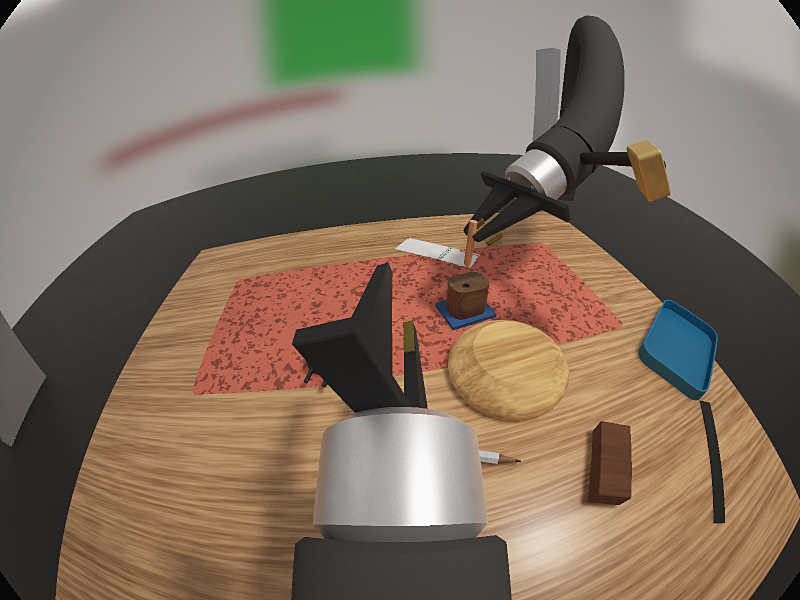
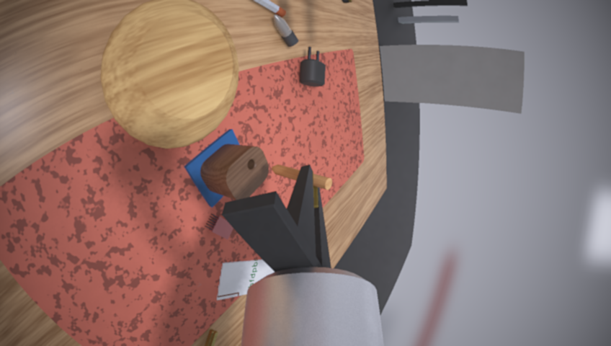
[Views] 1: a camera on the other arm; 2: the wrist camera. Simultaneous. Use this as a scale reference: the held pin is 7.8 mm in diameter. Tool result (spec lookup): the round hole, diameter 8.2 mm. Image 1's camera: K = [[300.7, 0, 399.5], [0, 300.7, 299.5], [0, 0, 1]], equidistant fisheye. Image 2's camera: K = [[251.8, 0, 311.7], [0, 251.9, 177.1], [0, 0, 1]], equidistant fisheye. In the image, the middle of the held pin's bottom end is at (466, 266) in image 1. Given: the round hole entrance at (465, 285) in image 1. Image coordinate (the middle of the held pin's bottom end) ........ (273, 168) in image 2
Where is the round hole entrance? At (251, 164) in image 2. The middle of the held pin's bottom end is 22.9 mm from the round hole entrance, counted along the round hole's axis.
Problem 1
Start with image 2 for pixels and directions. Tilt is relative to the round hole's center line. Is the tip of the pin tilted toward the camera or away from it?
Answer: away

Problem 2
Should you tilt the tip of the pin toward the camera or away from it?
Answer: toward

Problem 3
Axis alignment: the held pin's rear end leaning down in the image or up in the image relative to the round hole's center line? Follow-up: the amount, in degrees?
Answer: 4.5° down

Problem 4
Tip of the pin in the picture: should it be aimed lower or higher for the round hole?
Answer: lower

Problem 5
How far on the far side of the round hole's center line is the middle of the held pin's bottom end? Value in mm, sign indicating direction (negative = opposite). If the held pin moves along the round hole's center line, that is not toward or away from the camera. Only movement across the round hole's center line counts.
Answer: 0.9
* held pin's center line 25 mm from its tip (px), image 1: (470, 245)
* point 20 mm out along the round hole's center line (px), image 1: (467, 269)
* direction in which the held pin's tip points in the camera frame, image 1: [-0.03, 0.82, 0.57]
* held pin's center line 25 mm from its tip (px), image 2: (297, 175)
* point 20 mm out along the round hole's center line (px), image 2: (269, 167)
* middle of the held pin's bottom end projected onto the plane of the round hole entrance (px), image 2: (252, 164)
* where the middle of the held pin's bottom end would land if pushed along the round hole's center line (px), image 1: (465, 284)
